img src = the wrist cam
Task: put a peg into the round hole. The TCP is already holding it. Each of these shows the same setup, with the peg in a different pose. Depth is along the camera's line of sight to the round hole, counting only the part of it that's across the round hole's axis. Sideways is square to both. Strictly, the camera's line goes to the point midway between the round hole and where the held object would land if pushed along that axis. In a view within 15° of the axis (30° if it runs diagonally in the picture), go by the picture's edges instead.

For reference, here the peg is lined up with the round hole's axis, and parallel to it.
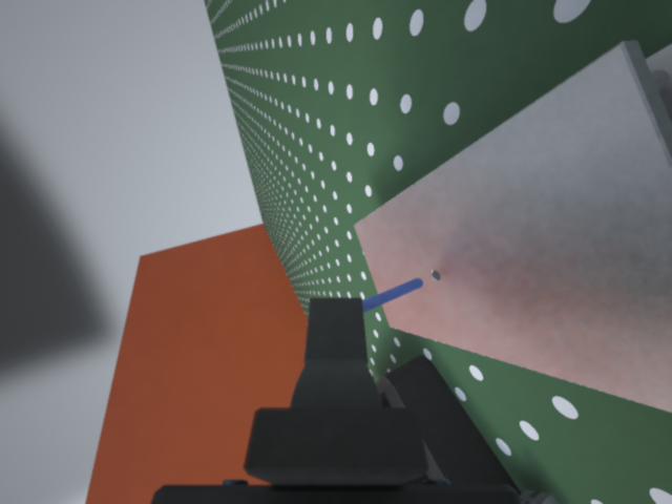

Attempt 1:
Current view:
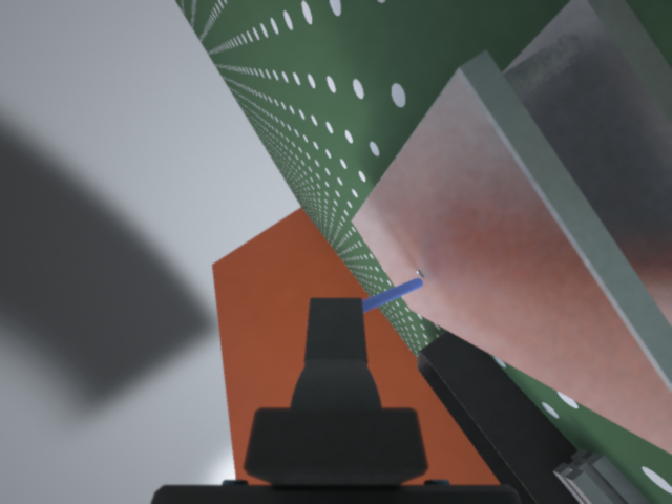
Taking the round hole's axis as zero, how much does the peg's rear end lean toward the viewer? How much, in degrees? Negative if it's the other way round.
18.6

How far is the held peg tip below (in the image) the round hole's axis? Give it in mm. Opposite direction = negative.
2.8

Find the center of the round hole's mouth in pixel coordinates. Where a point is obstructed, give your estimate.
(420, 274)

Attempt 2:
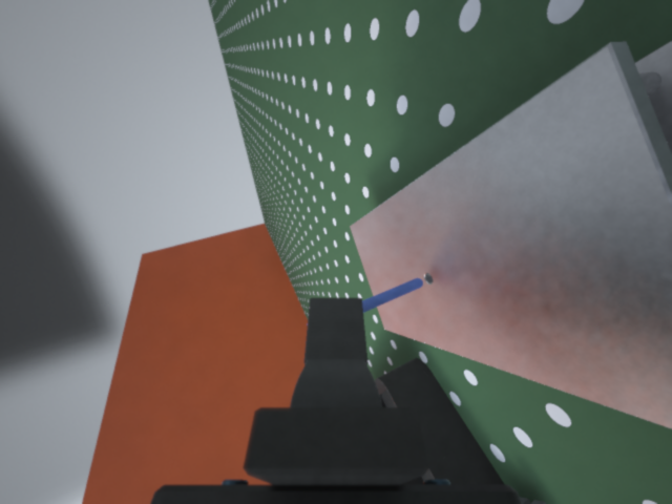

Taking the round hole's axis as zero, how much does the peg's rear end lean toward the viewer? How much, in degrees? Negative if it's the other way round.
0.2

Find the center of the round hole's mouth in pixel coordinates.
(428, 278)

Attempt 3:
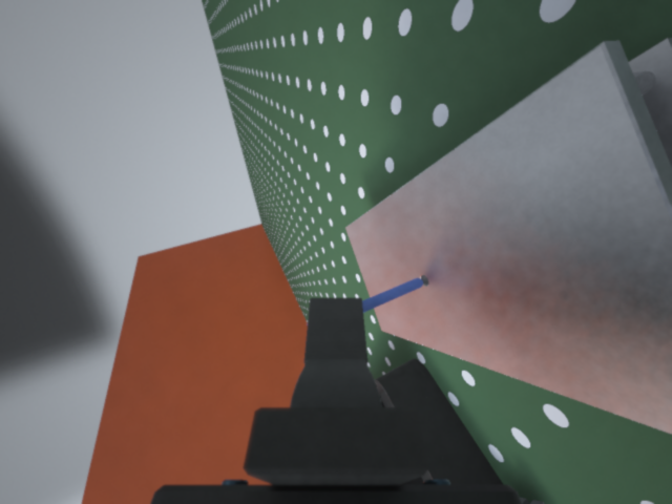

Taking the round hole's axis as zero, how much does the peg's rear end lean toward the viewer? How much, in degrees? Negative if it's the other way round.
-0.1

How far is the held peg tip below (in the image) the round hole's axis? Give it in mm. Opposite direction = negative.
0.0

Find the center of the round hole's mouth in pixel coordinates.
(424, 280)

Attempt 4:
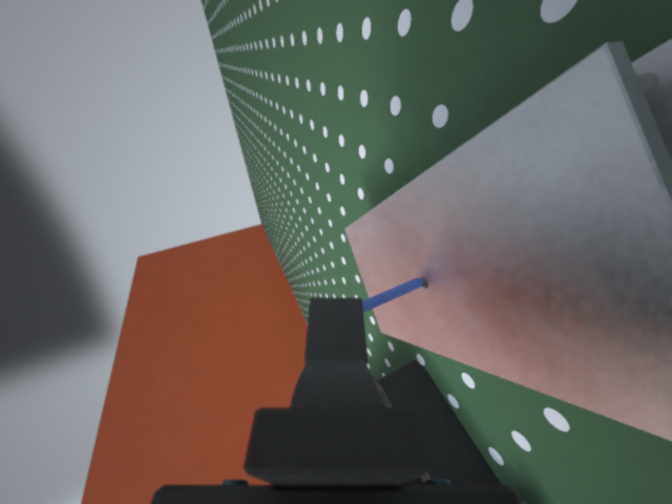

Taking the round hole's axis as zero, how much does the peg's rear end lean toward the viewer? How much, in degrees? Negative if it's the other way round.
0.0

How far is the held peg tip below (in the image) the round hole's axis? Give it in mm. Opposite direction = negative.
-1.0

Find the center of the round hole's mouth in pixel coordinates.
(423, 282)

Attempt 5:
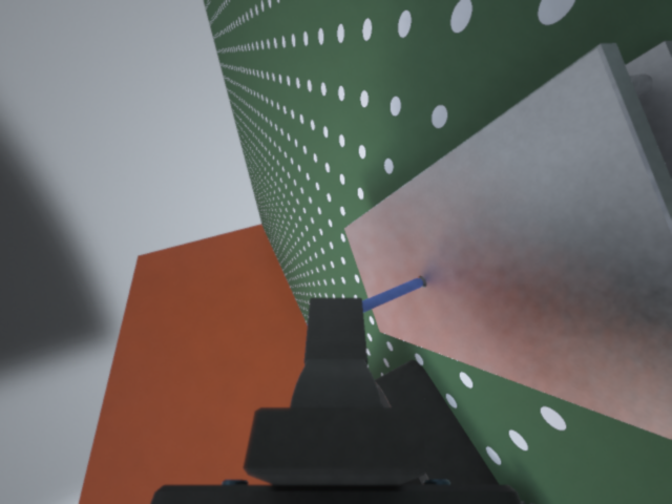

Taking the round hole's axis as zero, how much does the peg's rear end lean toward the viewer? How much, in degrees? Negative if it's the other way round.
-0.2

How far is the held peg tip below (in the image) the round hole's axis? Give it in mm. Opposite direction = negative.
-0.2

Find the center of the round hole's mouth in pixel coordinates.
(422, 281)
